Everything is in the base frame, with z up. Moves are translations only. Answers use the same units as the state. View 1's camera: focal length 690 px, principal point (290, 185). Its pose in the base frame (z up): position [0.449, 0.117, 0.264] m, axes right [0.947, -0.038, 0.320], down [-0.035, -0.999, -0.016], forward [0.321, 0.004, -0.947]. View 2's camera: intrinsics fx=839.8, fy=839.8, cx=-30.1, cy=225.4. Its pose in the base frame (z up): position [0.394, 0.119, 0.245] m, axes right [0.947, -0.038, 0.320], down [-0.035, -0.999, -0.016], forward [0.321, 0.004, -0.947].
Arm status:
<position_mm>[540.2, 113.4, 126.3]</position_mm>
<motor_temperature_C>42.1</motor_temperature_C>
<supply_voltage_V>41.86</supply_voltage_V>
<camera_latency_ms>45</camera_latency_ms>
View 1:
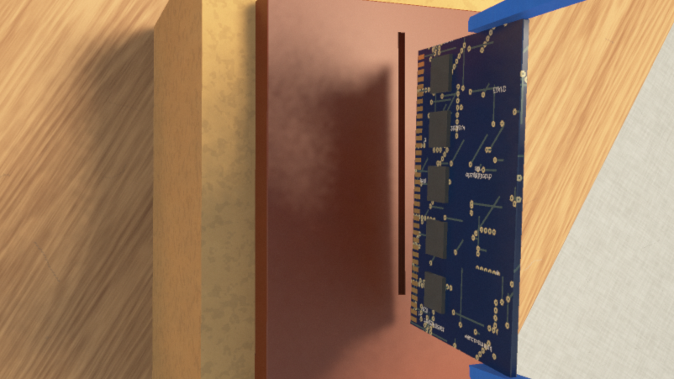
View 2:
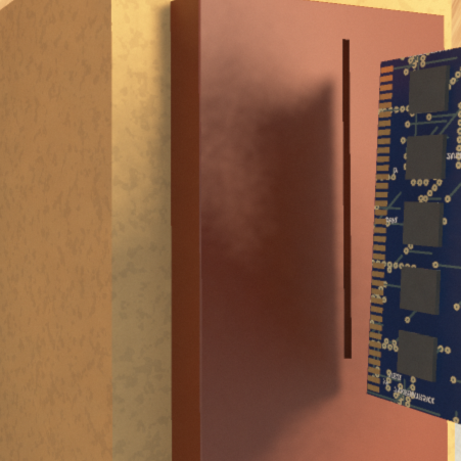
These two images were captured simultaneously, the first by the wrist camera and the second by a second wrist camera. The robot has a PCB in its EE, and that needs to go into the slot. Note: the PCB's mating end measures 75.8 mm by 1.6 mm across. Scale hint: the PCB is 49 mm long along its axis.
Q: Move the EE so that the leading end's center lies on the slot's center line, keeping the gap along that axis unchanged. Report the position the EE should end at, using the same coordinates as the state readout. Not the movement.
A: [540.7, 120.8, 126.3]
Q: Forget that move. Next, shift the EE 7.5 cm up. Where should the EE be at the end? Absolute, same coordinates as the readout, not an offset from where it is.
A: [540.2, 113.4, 201.3]
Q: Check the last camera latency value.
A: 45 ms
